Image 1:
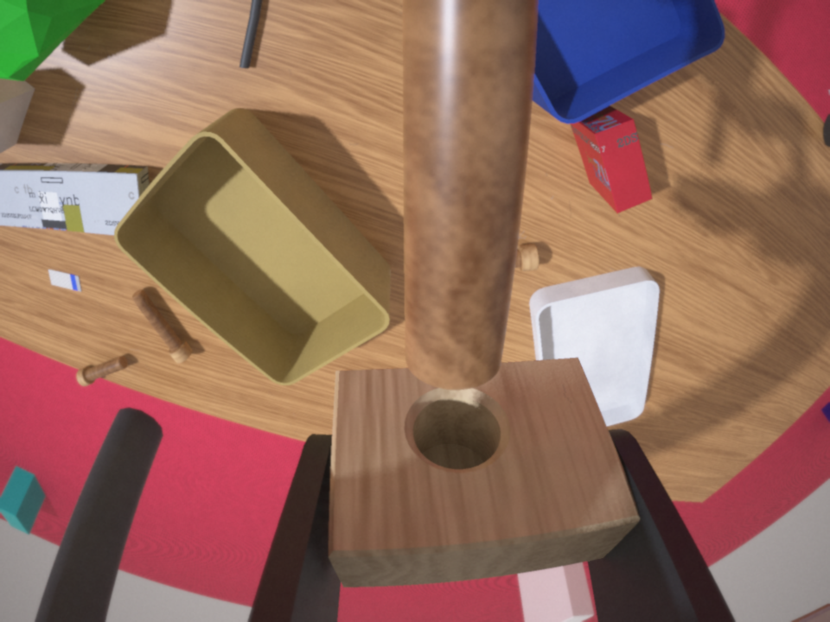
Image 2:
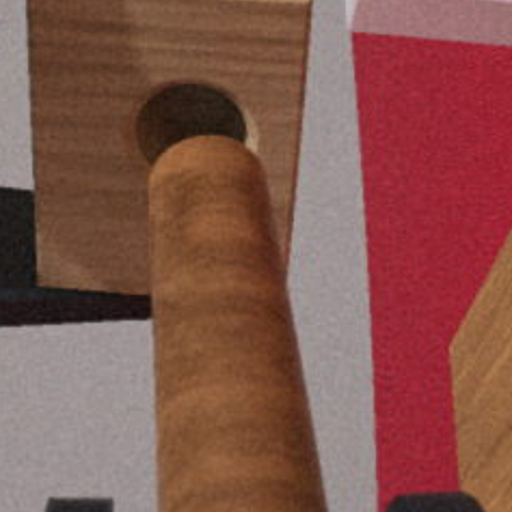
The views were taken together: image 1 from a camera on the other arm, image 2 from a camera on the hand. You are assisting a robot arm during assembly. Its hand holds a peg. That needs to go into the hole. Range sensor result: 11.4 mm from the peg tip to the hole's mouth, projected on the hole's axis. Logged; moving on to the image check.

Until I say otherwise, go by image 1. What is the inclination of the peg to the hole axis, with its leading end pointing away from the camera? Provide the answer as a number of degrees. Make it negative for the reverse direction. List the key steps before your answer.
If it were straight, the peg would be seen about 43° from end-on
It's seen about 49° from end-on
Its back end leans 49 - 43 = 6° away from the camera, so its leading end points toward the camera
Answer: -6
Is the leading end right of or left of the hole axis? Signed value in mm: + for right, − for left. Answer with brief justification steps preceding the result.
Leading end at (453, 362), hole at (457, 426)
Gap along the axis ≈ 11.4 mm
Pushed straight in, it lands at (447, 413)
Its miss has a component of 11.8 px left
Scale that way ≈ 6.69 px/mm
Offset = 11.8 / 6.69 = 1.8 mm
Answer: -1.8
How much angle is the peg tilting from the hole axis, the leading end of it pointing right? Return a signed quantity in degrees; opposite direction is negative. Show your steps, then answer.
Leading end at (453, 362)
30 mm back along its center line: (466, 132)
If it were straight, that would be at (472, 141)
The difference has a component of 7.8 px left
At about 10.29 px/mm, that's 7.8 / 10.29 = 0.8 mm
Its back end leans asin(0.8 / 30) = 2° that way, so its leading end points right
Answer: 2
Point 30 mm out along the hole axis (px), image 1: (480, 255)
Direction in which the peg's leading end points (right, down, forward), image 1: [0.00, 0.83, 0.56]
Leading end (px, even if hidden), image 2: (207, 181)
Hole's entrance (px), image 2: (190, 138)
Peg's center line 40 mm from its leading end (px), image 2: (235, 444)
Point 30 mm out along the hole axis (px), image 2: (168, 292)
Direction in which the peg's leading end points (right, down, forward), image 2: [0.01, -0.52, 0.85]
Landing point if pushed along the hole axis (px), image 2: (212, 131)
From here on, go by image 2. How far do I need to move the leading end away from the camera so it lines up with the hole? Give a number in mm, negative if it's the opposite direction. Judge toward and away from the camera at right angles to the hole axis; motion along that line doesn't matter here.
1.4
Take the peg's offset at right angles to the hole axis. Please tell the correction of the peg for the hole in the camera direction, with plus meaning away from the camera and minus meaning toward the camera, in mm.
+1.4 mm
